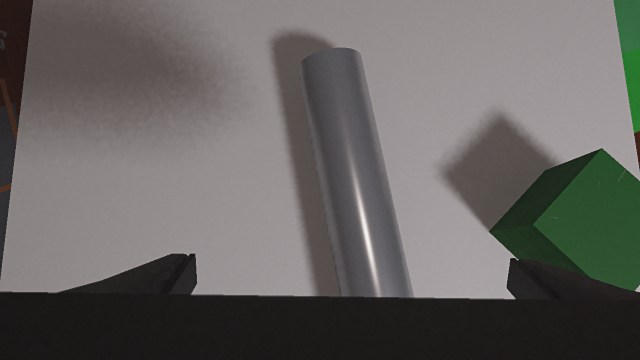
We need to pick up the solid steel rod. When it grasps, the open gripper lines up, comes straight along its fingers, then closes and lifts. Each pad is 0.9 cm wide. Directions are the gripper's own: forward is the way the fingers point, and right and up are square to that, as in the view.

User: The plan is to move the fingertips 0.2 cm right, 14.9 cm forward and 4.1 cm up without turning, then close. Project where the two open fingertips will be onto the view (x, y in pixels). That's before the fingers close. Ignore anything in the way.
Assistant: (267, 89) and (411, 91)

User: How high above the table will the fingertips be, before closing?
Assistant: 2.6 cm

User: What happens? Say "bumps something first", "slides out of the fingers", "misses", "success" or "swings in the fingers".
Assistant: slides out of the fingers

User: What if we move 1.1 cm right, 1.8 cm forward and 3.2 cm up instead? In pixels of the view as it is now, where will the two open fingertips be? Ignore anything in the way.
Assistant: (245, 140) and (533, 145)

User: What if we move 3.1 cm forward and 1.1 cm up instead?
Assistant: (220, 196) and (472, 200)

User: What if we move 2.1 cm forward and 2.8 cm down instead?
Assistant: (218, 317) and (470, 321)

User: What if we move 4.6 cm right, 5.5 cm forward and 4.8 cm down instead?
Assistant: (348, 314) and (546, 317)

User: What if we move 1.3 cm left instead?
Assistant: (148, 268) and (460, 272)

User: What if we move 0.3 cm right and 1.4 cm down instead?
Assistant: (211, 314) and (513, 318)

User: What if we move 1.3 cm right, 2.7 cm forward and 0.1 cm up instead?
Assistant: (258, 229) and (510, 233)
